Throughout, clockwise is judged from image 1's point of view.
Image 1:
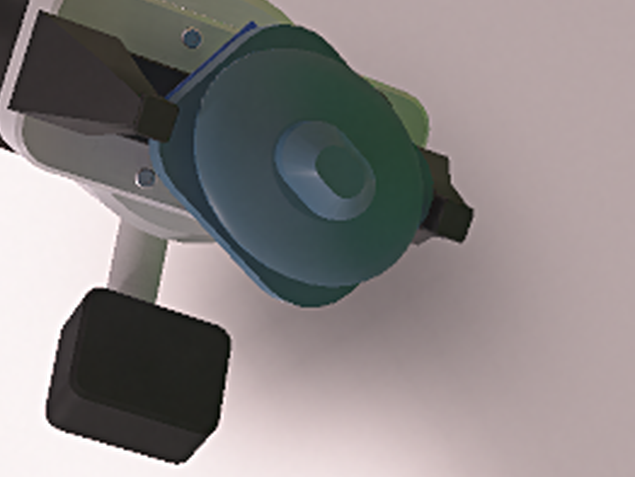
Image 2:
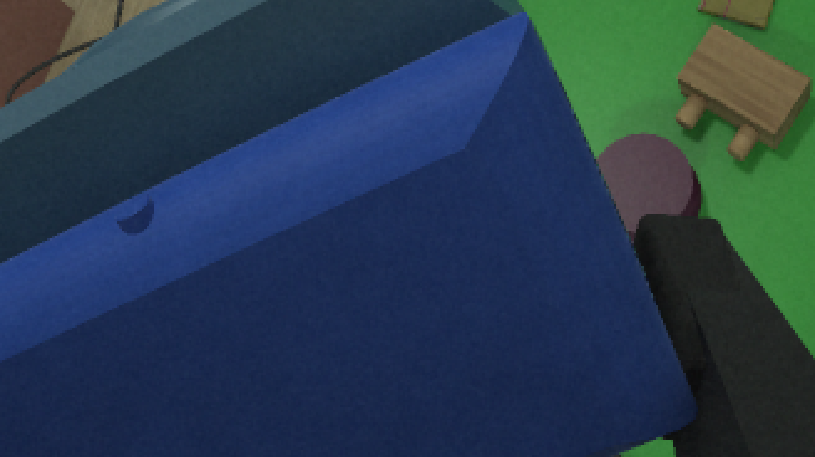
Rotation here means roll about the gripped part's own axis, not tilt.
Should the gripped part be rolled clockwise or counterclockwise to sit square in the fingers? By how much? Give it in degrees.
30 degrees counterclockwise
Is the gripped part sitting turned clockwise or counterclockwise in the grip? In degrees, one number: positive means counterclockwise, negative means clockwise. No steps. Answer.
-30
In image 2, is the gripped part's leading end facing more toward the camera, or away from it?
away
